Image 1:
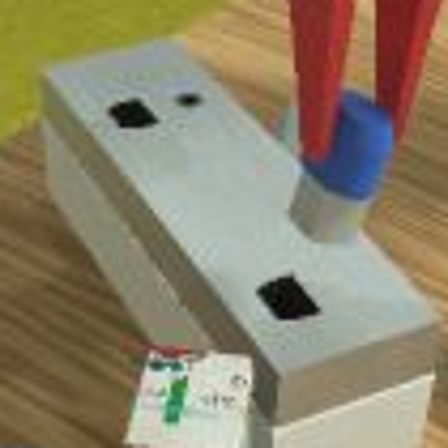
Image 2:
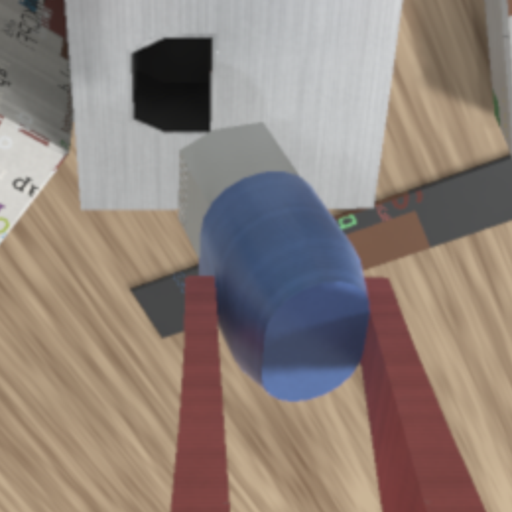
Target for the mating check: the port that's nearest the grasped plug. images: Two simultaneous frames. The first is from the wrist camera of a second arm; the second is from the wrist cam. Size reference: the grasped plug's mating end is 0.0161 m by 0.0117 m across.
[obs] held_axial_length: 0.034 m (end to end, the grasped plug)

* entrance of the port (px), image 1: [286, 299]
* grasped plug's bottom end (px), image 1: [316, 228]
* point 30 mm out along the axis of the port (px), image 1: [293, 204]
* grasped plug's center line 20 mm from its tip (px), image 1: [342, 158]
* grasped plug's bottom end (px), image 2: [219, 177]
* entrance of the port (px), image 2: [171, 86]
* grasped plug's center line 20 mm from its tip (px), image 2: [271, 267]
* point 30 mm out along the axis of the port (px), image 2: [172, 207]
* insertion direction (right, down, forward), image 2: [-0.02, -0.63, 0.78]
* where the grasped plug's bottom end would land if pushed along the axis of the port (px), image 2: [213, 93]
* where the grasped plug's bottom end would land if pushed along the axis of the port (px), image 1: [310, 295]
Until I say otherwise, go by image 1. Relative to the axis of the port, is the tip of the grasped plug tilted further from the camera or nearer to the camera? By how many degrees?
9.6° nearer
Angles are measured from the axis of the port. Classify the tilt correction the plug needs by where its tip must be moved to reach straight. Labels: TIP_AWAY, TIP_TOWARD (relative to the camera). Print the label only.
TIP_AWAY
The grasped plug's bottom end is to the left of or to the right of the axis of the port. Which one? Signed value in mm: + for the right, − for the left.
+6.0
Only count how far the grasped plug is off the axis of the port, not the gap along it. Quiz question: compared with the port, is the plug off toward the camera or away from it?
Away from it
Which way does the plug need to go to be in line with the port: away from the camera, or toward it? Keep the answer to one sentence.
It needs to go toward the camera.
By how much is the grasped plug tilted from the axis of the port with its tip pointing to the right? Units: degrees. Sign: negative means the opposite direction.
-13.7
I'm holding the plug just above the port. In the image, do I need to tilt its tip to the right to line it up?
Yes
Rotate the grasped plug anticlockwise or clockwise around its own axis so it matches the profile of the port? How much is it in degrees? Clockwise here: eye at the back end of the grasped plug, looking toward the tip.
0.8° anticlockwise
